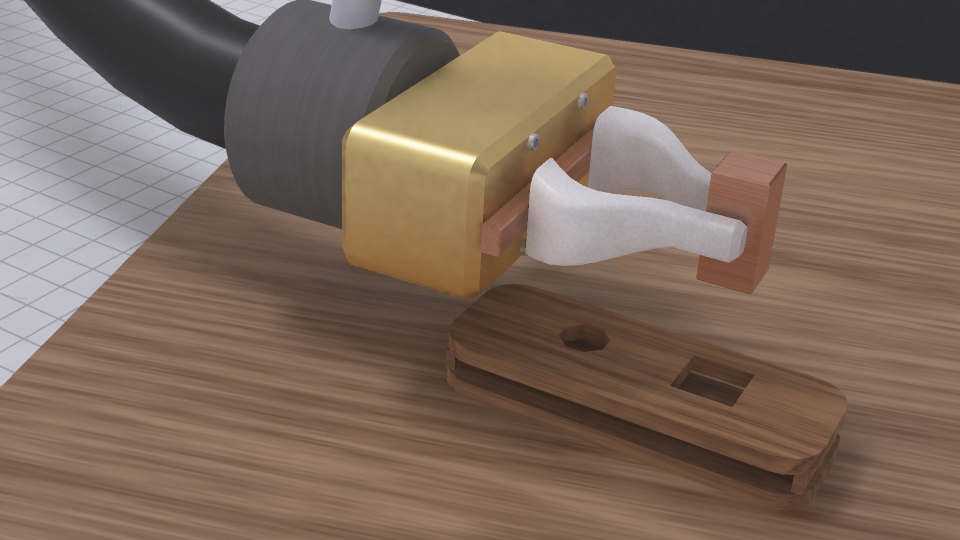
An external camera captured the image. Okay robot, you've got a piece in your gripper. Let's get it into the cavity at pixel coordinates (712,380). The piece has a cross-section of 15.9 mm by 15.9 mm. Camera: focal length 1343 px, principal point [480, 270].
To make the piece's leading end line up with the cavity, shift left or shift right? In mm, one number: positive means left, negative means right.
1

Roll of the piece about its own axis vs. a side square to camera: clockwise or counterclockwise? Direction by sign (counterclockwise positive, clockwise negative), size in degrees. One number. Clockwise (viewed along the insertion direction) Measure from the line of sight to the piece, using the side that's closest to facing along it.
-14

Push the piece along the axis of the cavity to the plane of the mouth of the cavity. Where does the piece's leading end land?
[719, 352]

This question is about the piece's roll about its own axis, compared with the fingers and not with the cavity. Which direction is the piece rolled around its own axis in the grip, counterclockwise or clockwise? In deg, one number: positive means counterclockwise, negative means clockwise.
0

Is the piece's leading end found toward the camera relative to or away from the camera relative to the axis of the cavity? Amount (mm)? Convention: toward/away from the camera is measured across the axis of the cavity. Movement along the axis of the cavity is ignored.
15 mm away

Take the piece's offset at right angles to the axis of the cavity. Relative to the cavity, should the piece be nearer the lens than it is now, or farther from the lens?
Nearer

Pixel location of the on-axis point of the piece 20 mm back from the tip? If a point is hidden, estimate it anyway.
[742, 211]

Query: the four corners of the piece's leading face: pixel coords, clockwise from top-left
[715, 257], [765, 270], [750, 294], [698, 279]

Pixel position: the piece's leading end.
[732, 275]

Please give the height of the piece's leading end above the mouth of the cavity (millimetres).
26

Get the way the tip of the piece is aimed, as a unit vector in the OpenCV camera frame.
[-0.04, 0.86, 0.50]

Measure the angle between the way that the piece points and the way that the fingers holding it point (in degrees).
90
